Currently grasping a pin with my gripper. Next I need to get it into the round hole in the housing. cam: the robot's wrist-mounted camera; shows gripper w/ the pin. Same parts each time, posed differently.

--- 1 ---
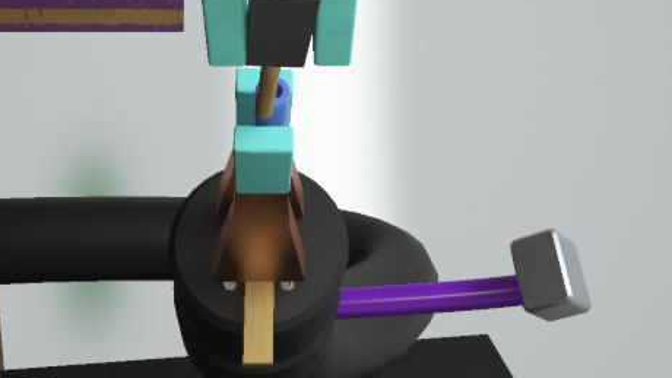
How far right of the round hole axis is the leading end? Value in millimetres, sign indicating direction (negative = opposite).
-2.1
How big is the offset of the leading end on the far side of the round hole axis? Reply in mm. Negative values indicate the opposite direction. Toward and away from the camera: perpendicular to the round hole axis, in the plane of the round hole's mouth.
-6.6
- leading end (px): (263, 110)
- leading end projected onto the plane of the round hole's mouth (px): (263, 111)

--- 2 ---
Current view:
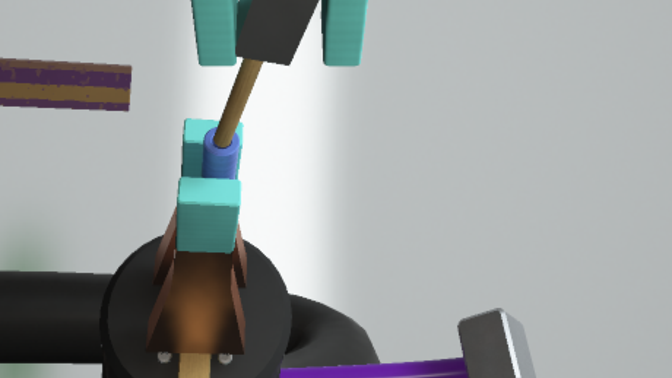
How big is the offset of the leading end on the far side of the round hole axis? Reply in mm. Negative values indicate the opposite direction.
-1.7
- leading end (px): (222, 139)
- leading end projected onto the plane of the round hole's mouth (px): (221, 145)

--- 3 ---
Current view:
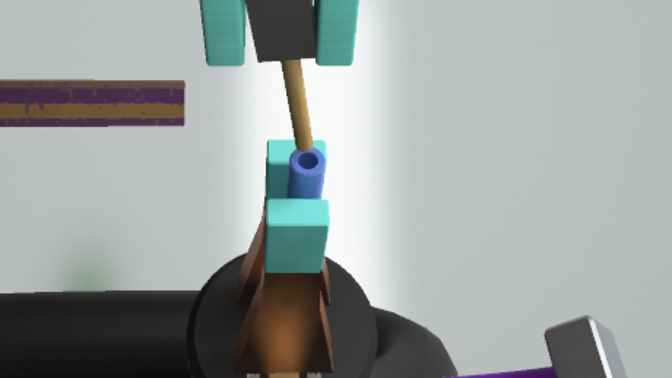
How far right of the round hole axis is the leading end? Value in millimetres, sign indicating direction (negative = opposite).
-1.2
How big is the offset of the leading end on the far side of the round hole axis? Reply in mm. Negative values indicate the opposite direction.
2.8
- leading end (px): (304, 144)
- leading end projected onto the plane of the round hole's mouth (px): (303, 150)

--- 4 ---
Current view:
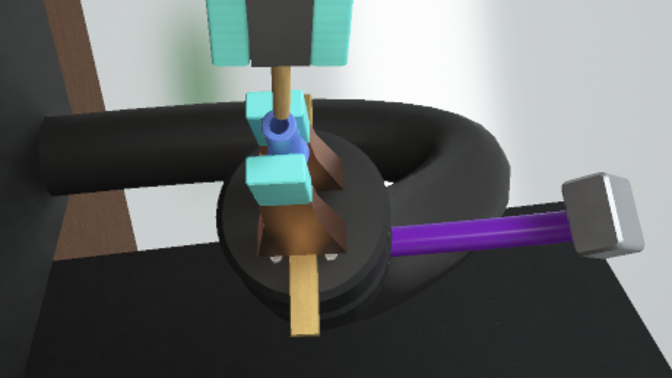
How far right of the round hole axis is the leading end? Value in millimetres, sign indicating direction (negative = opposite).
1.8
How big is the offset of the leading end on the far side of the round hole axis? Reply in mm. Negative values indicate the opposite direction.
2.1
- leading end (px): (281, 111)
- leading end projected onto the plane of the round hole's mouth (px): (282, 115)

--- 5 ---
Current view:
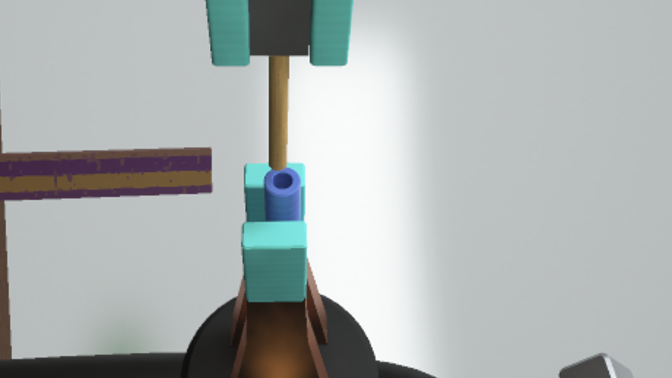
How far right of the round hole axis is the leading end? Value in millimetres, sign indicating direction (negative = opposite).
-1.0
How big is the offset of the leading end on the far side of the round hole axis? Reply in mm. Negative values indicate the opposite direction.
2.4
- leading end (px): (277, 163)
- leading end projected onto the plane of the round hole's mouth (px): (278, 172)
